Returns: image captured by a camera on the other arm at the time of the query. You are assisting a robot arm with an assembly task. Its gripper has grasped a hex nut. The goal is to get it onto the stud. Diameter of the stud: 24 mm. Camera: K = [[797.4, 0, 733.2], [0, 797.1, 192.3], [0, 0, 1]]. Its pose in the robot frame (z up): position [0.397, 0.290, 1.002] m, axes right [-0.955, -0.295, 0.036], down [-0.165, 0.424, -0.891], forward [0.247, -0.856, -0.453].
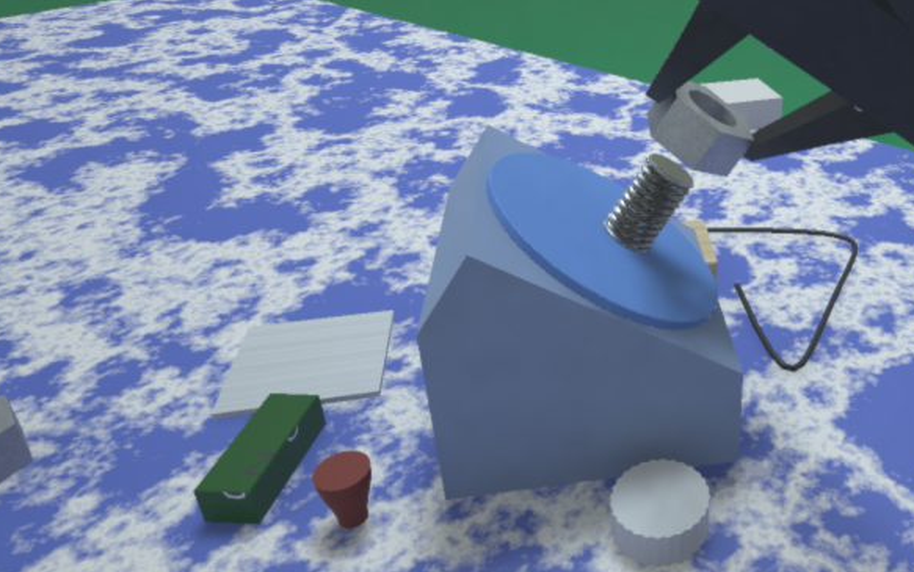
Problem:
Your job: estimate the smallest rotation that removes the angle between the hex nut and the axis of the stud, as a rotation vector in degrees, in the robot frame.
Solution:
[4, 1, 3]
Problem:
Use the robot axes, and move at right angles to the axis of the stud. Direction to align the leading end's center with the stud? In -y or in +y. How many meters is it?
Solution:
Can't tell exactly from this view: somewhere between 0.0020 m -y and 0.0080 m +y. I'd look again from closer, or from another side.
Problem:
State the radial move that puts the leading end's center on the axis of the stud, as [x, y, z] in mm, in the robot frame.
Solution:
[-0.8, -0.2, -0.5]
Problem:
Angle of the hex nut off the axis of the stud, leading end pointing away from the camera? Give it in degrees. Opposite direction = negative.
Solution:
5
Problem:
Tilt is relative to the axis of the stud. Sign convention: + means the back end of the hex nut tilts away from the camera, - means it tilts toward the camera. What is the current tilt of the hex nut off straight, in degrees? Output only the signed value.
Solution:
-5
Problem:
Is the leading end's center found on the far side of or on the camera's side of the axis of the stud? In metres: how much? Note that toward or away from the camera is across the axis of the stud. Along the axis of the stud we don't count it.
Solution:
Can't tell exactly from this view: somewhere between 0.0090 m to the camera's side and 0.0020 m to the far side. A closer look or another angle would help.
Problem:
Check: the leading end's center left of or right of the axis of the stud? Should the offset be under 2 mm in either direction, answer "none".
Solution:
none
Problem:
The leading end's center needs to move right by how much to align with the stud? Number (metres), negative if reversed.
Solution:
0.0009
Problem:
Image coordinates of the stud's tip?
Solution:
[672, 168]
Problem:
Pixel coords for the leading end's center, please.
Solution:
[686, 145]
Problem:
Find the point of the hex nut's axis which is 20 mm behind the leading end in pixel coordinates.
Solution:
[712, 108]
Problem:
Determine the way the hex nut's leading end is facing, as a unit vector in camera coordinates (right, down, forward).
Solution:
[-0.57, 0.75, 0.35]
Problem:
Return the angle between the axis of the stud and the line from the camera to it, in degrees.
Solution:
73°
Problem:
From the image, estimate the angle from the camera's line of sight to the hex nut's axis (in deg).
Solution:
70°
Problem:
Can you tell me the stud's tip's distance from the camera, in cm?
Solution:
34.6 cm
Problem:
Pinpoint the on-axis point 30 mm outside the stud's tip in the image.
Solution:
[711, 113]
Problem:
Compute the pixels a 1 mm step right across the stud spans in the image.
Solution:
2.3
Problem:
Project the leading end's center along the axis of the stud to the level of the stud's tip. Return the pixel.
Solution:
[670, 167]
